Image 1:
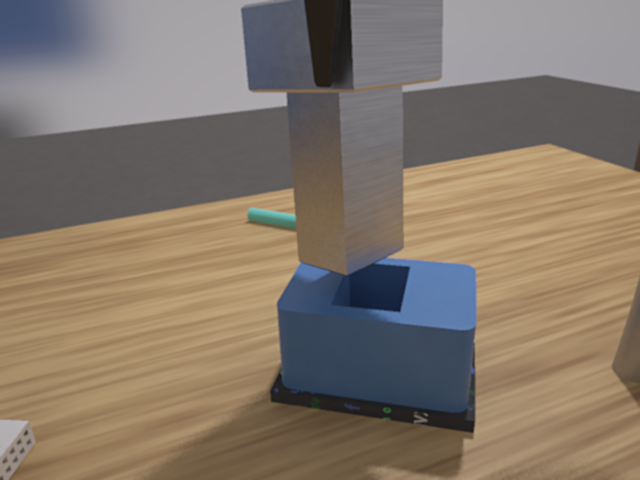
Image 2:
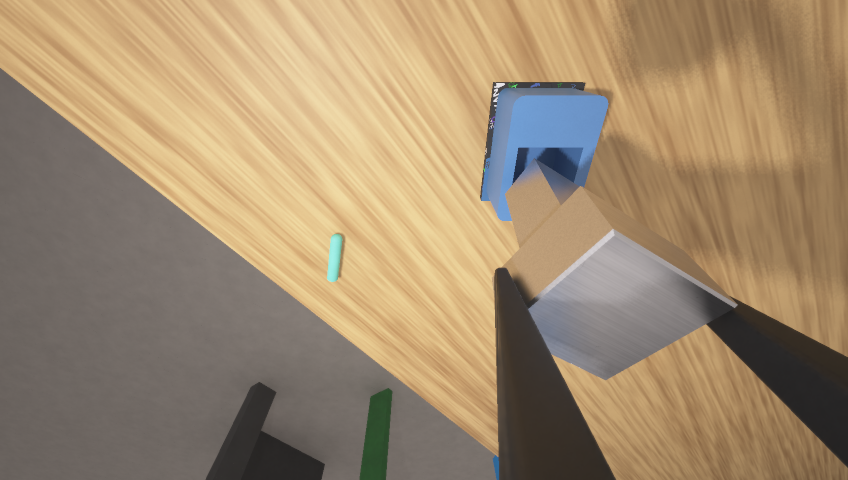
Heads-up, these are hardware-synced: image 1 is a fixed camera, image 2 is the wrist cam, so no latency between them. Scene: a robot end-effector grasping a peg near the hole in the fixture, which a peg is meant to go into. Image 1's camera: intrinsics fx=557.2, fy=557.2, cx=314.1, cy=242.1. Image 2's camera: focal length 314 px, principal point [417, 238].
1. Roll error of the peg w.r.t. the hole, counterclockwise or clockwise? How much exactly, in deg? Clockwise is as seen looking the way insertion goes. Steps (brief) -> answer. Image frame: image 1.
Across its tip, its midline runs from [331, 251] to [374, 263]
Matched to the hole, that would run from [324, 256] to [380, 258]
So it's rolled about 29° clockwise
Final answer: clockwise, 29 degrees
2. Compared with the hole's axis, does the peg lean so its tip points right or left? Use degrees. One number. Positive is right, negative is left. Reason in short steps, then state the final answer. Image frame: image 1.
Tip at [352, 257]
50 mm back along its center line: [347, 130]
If it were straight, that would be at [351, 133]
The difference has a component of 4.7 px left
At about 2.75 px/mm, that's 4.7 / 2.75 = 1.7 mm
Its back end leans asin(1.7 / 50) = 2° that way, so its tip points right
Final answer: 2
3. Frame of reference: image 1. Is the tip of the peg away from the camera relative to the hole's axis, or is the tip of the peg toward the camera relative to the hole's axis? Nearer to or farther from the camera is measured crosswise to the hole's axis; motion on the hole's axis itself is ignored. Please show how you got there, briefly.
Image 1: tip at [352, 257], hole at [372, 284]
Image 2: tip at [543, 191], hole at [545, 170]
Let g be the gap along the axis, d the offset away from image 1's camera, and s the offset to the right in image 1
s ≈ -8.2 mm
In image 1 it looks 10.7 mm out along the axis: 0.87 g + 0.5 d + 0.01 s = 10.7
In image 2 it looks 7.7 mm out along the axis: 0.48 g - 0.57 d - 0.66 s = 7.7
Solving: g = 9.9 mm, d = 4.3 mm
Final answer: away
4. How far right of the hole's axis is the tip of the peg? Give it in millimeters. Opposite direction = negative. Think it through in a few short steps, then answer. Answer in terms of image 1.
Tip at [352, 257], hole at [372, 284]
Gap along the axis ≈ 9.9 mm
Pushed straight in, it lands at [352, 279]
Its miss has a component of 20.6 px left
Scale that way ≈ 2.5 px/mm
Offset = 20.6 / 2.5 = 8.2 mm
Final answer: -8.2
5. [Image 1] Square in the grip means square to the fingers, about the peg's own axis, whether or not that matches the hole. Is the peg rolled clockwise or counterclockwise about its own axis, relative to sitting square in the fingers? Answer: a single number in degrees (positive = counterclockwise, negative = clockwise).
-29
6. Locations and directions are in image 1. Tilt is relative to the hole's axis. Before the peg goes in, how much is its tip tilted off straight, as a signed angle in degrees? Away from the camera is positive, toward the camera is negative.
-7°
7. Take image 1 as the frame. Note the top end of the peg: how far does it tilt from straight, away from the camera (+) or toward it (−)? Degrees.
7°
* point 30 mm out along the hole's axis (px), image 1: [373, 214]
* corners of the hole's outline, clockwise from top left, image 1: [349, 261], [410, 266], [400, 312], [330, 305]
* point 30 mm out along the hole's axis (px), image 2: [566, 190]
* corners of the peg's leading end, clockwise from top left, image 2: [534, 160], [580, 189], [552, 218], [507, 192]
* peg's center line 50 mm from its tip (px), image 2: [569, 241]
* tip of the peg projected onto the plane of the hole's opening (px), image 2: [537, 184]
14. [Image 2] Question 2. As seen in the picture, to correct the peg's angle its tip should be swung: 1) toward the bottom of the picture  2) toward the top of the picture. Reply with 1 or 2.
1
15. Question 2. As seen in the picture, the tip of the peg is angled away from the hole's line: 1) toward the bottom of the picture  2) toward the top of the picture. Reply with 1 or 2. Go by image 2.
2
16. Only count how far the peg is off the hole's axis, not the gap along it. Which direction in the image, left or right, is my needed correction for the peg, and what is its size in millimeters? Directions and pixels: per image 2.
Right, 2.8 mm
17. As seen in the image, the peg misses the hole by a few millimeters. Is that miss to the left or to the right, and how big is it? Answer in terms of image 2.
To the left, 2.8 mm
